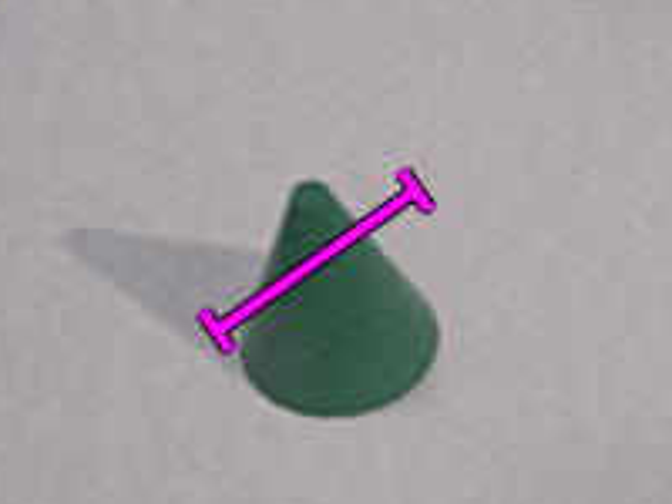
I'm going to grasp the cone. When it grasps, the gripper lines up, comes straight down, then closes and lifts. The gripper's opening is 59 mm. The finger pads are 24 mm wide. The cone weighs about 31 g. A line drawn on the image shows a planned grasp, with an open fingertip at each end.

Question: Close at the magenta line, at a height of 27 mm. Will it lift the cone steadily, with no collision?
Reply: Yes
